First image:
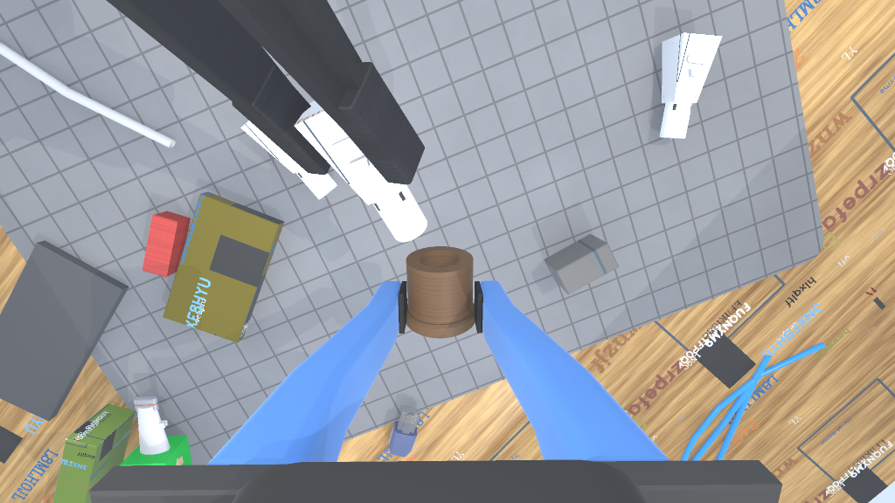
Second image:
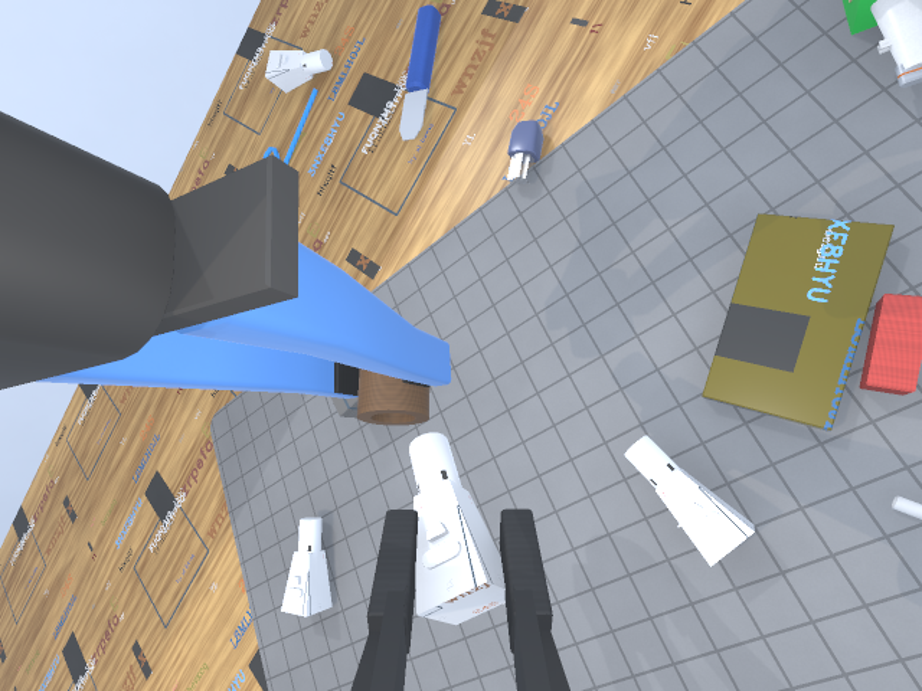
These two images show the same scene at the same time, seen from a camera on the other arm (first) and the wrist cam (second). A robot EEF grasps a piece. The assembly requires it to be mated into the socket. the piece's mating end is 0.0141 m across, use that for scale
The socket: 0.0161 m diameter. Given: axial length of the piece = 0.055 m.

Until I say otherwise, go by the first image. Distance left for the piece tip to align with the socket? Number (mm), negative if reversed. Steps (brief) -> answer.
Tip at (411, 230), socket at (439, 258)
Gap along the axis ≈ 9.2 mm
Pushed straight in, it lands at (412, 252)
Its miss has a component of 26.9 px left
Scale that way ≈ 2.59 px/mm
Offset = 26.9 / 2.59 = 10.4 mm
Answer: -10.4
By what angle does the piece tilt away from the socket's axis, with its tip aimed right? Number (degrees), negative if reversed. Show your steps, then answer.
Tip at (411, 230)
20 mm back along its center line: (386, 188)
If it were straight, that would be at (409, 179)
The difference has a component of 22.8 px left
At about 2.76 px/mm, that's 22.8 / 2.76 = 8.3 mm
Its back end leans asin(8.3 / 20) = 25° that way, so its tip points right
Answer: 25
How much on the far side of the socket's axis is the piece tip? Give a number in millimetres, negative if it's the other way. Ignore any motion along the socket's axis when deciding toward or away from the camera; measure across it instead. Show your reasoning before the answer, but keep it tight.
The first image: tip at (411, 230), socket at (439, 258)
The second image: tip at (428, 444), socket at (393, 418)
Let g be the gap along the axis, d the offset away from the first image's camera, and s the offset to the right in the first image
s ≈ -10.4 mm
In the first image it looks 11.0 mm out along the axis: 0.92 g + 0.39 d + 0.01 s = 11.0
In the second image it looks 12.4 mm across the axis (right is positive): 0.61 d - 0.79 s = 12.4
Solving: g = 9.2 mm, d = 6.9 mm
Answer: 6.9
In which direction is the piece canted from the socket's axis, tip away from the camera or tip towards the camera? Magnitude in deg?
14° away
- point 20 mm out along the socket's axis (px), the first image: (438, 207)
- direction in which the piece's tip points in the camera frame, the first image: [0.41, 0.73, 0.55]
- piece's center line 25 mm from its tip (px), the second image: (445, 508)
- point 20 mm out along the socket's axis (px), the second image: (391, 475)
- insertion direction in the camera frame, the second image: [-0.01, -0.95, 0.32]
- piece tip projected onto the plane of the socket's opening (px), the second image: (428, 418)
